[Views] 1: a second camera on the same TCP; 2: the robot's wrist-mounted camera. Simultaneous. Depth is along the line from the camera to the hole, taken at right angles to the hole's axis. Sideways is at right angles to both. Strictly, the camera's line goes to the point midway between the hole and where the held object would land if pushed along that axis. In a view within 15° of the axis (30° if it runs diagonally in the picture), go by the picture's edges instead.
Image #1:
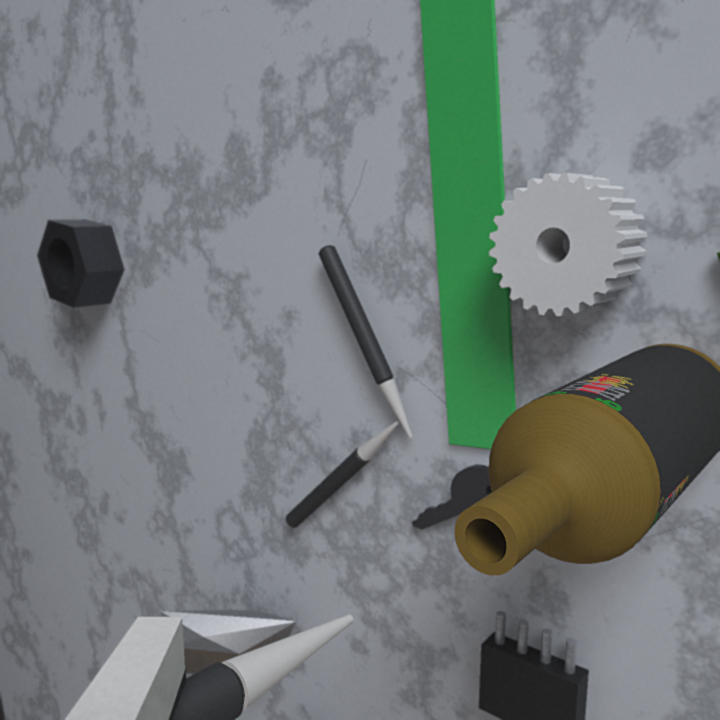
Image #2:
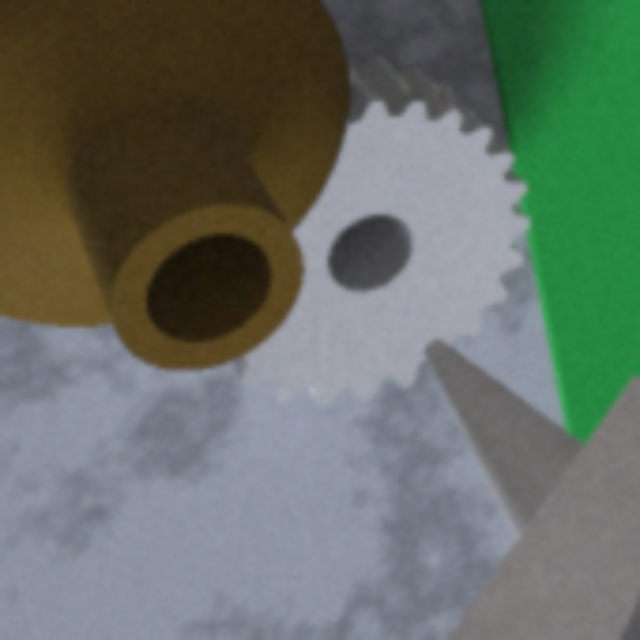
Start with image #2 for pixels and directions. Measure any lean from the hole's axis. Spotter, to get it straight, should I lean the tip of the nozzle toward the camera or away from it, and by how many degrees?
Away from the camera, 3°

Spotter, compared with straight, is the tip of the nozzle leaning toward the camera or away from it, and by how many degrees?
Toward the camera, 3°

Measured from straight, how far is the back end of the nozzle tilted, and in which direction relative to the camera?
3°, away from the camera

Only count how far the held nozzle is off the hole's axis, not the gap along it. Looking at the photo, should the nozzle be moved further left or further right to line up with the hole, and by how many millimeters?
Further left, 8.7 mm

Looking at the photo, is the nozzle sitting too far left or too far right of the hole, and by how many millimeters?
Too far right, 8.7 mm

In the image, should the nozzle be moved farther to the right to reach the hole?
No

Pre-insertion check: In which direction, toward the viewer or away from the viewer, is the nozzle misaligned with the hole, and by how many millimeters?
Toward the viewer, 1.8 mm

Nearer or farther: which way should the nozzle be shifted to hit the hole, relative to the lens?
Farther

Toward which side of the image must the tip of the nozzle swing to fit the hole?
Right

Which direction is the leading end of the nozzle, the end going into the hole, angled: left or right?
left
